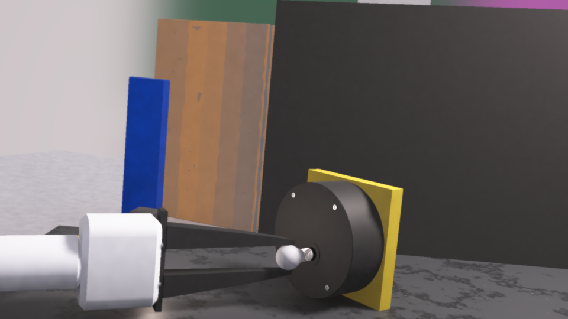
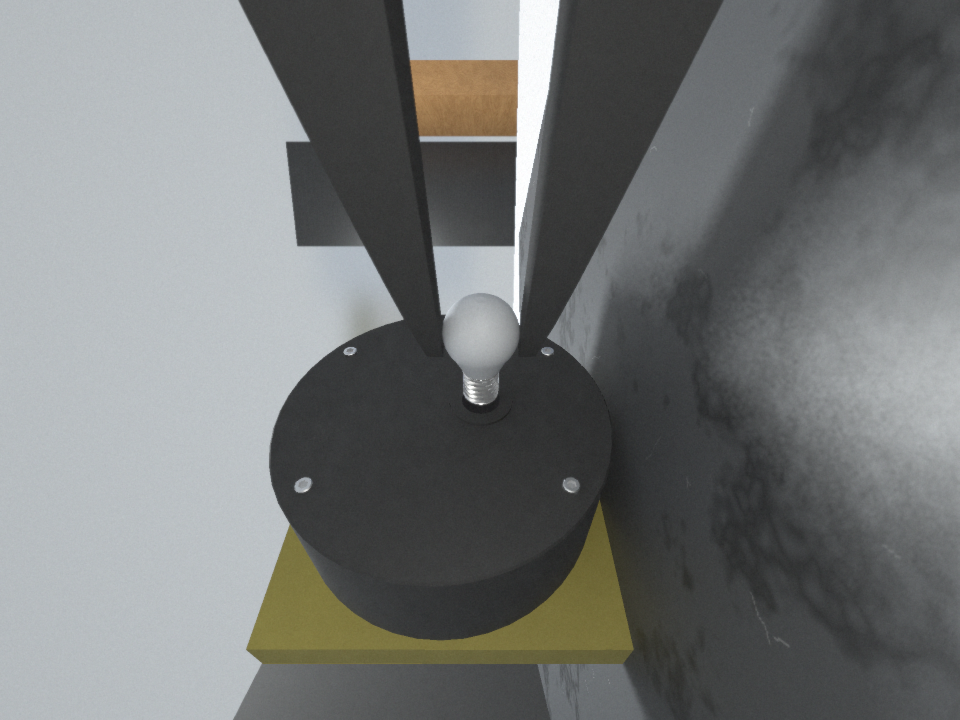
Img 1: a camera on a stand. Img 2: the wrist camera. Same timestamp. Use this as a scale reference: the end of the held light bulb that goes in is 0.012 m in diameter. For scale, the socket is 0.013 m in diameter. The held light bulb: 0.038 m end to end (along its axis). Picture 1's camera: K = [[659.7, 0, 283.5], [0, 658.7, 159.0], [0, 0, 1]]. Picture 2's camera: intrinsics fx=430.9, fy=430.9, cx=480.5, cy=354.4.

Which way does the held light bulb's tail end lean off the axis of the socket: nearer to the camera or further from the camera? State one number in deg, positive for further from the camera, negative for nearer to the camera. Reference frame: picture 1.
0
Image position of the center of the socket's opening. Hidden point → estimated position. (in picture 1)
[311, 253]
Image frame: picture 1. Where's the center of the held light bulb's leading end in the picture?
[309, 254]
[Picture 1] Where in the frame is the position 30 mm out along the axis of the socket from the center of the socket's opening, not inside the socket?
[287, 257]
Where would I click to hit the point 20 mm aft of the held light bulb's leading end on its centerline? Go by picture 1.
[293, 256]
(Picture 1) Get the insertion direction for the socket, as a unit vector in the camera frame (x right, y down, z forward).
[0.77, -0.01, 0.64]
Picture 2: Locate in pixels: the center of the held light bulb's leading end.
[480, 392]
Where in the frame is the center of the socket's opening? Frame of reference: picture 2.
[480, 399]
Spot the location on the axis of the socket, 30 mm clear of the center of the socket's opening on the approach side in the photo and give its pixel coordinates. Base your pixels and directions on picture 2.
[480, 330]
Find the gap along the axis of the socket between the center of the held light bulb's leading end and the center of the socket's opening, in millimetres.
3.1
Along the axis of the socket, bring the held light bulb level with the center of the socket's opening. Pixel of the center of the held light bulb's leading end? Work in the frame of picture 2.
[480, 399]
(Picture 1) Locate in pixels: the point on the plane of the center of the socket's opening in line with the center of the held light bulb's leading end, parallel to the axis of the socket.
[311, 253]
